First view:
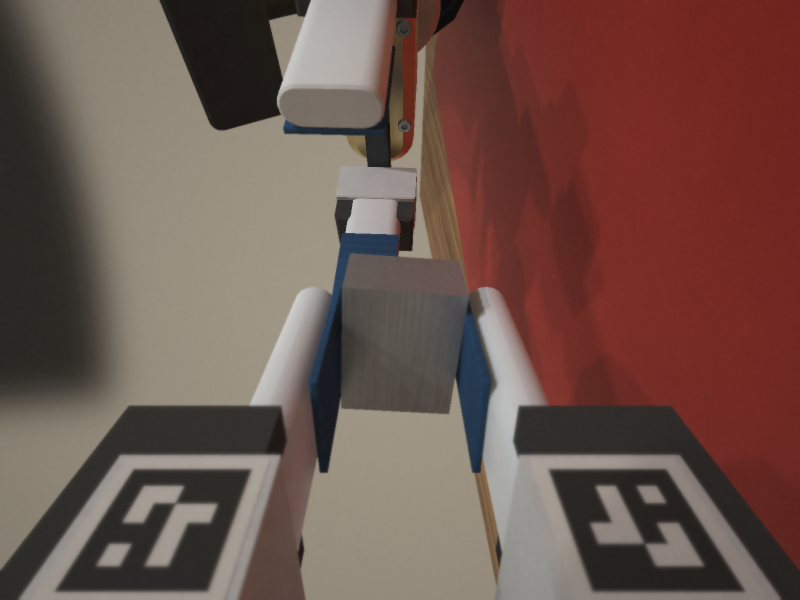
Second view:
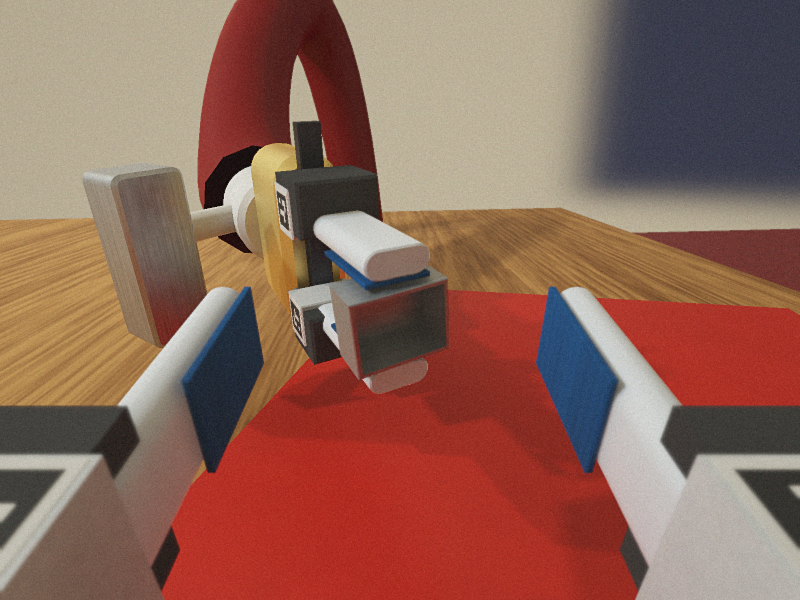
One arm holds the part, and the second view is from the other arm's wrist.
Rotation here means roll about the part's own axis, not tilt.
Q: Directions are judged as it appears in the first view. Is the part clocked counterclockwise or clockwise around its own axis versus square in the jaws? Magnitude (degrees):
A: clockwise, 4°
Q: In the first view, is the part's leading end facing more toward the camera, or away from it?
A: away
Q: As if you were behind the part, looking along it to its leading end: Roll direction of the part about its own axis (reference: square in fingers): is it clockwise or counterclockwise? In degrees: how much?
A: clockwise, 4°
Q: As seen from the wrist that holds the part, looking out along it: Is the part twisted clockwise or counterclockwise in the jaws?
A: clockwise
